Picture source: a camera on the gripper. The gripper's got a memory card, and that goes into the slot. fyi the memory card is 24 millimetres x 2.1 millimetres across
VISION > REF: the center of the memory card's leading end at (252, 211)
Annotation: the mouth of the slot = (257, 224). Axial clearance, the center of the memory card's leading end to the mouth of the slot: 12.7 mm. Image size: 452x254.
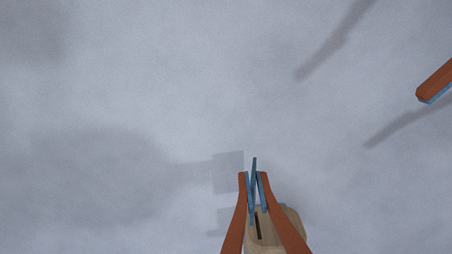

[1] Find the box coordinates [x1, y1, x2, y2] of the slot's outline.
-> [253, 211, 262, 239]

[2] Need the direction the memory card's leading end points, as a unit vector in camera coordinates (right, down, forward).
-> [0.03, 0.92, 0.39]

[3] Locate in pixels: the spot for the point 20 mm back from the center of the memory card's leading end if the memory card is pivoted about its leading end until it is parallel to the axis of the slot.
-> (252, 184)

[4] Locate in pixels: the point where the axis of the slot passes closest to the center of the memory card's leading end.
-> (257, 208)

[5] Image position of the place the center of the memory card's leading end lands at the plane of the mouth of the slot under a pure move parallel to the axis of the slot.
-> (253, 227)

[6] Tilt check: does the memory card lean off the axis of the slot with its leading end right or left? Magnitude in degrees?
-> 2° left

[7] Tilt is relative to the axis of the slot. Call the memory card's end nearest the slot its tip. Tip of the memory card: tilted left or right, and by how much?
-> Left by 2°

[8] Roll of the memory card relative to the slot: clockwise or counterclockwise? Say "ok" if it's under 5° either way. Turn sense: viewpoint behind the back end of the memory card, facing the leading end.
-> clockwise

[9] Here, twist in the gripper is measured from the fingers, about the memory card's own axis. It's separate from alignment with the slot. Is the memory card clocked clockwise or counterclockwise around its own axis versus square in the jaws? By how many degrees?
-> 9° clockwise

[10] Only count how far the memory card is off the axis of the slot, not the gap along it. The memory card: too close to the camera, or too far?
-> Too close

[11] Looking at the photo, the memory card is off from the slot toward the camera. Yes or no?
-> Yes
